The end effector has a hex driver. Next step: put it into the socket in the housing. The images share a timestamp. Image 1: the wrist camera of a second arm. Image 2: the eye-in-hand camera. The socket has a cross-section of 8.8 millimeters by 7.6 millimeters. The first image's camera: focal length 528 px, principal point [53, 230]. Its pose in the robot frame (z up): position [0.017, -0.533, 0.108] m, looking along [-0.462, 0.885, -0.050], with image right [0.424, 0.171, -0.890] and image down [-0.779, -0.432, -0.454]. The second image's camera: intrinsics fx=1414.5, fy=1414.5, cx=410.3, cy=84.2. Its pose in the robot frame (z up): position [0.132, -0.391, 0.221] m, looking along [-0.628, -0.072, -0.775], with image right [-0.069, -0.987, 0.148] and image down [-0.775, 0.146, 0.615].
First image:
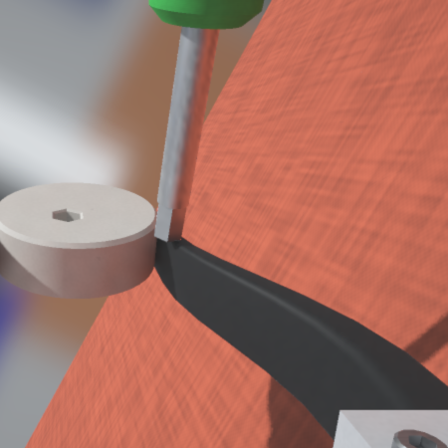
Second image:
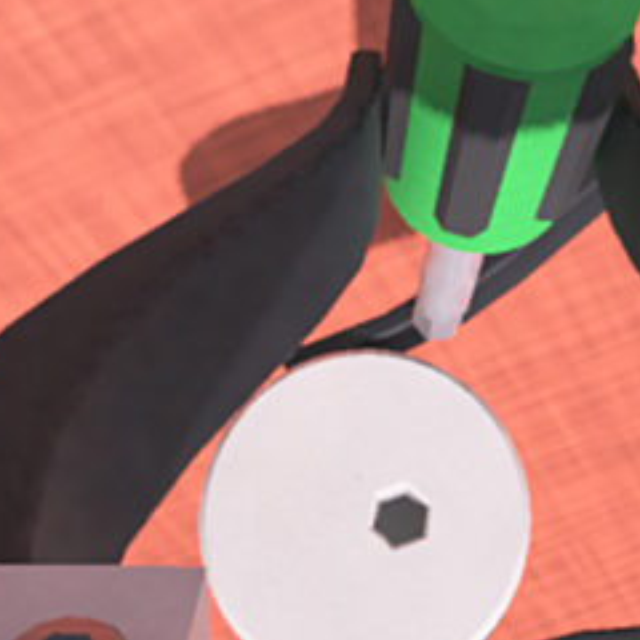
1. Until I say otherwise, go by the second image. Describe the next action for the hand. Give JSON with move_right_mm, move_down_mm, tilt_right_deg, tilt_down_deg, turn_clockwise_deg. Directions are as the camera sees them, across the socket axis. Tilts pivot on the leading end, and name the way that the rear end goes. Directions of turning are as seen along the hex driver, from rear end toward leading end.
{"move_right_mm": -5.6, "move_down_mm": 29.3, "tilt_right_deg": -5, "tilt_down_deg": 3, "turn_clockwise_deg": -13}

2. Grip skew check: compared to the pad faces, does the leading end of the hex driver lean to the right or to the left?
left

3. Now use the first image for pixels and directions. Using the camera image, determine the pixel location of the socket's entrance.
[67, 215]

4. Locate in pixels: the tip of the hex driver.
[167, 235]

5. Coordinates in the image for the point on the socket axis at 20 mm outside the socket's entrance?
[68, 147]

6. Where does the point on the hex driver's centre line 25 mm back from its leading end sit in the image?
[181, 145]

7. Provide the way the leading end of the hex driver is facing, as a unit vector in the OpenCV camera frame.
[-0.03, 0.86, 0.51]

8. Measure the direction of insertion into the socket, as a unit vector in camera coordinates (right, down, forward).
[0.00, 0.91, 0.41]

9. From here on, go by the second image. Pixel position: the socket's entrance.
[400, 515]

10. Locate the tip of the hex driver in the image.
[437, 319]

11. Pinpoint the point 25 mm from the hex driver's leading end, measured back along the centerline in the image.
[452, 259]

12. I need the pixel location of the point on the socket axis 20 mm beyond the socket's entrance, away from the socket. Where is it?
[395, 492]

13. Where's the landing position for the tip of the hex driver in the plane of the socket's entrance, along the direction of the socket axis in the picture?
[437, 320]

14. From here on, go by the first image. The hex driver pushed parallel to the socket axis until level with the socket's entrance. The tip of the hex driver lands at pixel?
[167, 237]

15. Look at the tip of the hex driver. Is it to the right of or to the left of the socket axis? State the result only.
right

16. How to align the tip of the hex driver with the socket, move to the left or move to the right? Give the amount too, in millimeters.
27.5 mm left

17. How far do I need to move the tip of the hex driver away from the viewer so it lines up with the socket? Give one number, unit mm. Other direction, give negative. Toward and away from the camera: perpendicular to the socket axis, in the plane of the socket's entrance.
11.6
